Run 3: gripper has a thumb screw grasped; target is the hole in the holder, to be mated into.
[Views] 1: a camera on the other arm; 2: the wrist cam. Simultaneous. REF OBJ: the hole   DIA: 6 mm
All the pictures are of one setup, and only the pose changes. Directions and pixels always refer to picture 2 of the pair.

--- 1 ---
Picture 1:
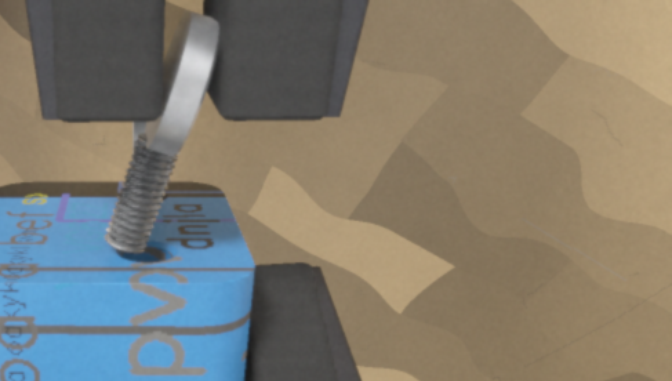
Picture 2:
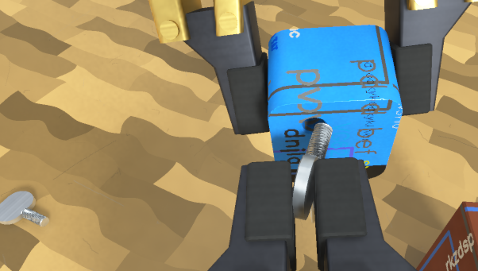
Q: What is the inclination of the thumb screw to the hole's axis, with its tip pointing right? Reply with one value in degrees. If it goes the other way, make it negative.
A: +18
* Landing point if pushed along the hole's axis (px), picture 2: (323, 125)
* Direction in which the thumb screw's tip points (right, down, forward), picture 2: [0.27, -0.85, 0.45]

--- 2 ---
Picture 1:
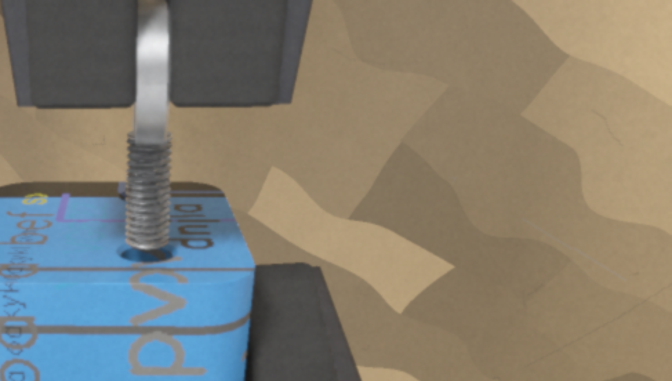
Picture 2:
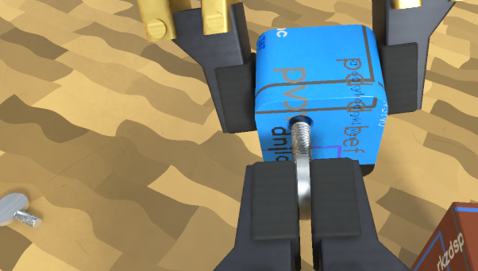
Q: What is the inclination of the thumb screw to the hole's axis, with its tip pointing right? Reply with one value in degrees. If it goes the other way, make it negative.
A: 0
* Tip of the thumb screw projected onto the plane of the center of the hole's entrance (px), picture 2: (300, 124)
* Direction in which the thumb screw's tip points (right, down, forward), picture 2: [-0.03, -0.87, 0.49]

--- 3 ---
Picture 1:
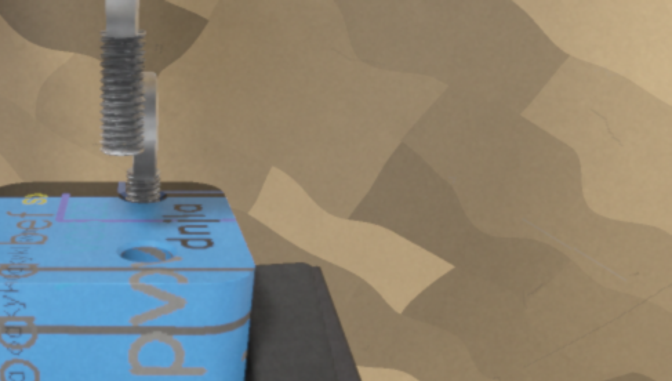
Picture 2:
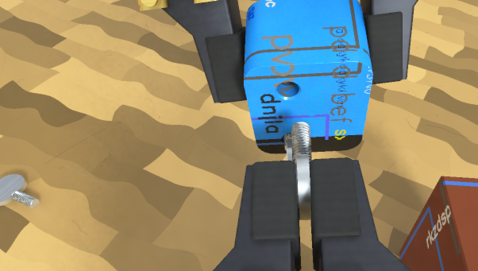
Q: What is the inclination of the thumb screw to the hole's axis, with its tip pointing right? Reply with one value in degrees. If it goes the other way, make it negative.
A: 0
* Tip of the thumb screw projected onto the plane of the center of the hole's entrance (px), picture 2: (299, 95)
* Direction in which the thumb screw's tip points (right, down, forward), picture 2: [-0.03, -0.87, 0.49]

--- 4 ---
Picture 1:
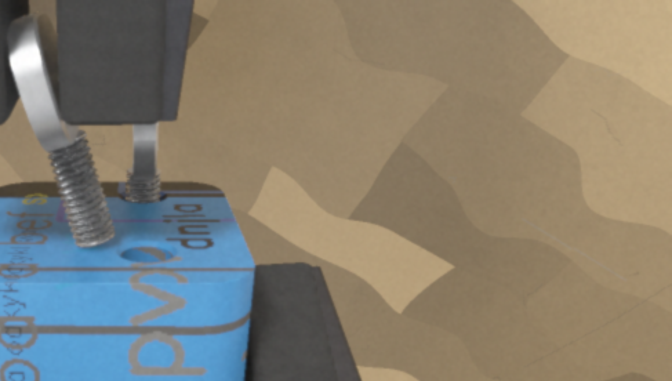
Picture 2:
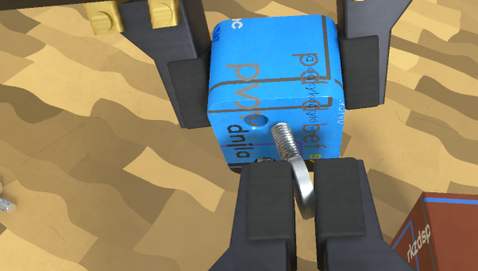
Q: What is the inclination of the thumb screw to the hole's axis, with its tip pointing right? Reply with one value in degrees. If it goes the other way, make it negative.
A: -16
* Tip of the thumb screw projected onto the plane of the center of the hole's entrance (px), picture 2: (279, 125)
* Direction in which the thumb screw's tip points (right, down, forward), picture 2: [-0.30, -0.86, 0.40]
